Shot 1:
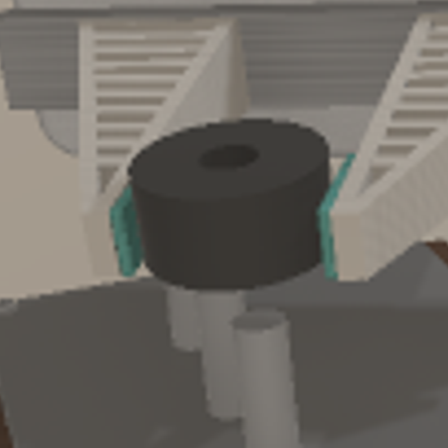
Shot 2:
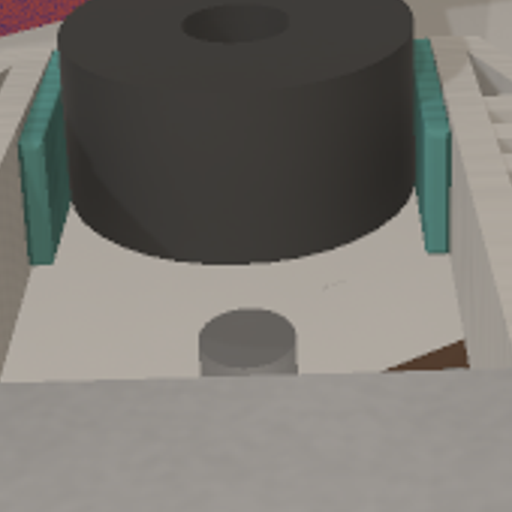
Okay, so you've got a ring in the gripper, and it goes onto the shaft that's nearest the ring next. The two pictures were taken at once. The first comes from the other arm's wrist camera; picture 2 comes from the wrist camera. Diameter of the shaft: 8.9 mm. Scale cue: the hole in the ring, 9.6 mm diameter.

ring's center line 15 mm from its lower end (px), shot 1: x=228, y=158
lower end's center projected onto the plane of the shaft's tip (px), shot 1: x=251, y=329

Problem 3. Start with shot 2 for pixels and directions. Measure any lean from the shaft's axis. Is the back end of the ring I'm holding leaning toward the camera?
No.

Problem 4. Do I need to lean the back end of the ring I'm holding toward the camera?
Yes.
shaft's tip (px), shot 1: x=258, y=320

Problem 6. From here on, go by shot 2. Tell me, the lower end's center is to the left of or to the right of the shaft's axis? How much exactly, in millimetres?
right, 0.4 mm
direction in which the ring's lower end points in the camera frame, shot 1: [0.08, 0.85, 0.52]
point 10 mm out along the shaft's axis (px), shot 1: x=252, y=262
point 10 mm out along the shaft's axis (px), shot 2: x=242, y=244

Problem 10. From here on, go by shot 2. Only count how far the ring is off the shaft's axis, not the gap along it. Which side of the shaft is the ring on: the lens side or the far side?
the far side
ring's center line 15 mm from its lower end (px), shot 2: x=236, y=24
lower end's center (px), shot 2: x=243, y=182
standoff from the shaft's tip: 14.0 mm
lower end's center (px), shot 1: x=241, y=247
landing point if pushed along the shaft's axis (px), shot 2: x=250, y=312

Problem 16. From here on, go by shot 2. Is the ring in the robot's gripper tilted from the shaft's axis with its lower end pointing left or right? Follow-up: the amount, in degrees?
0 degrees
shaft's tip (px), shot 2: x=247, y=337
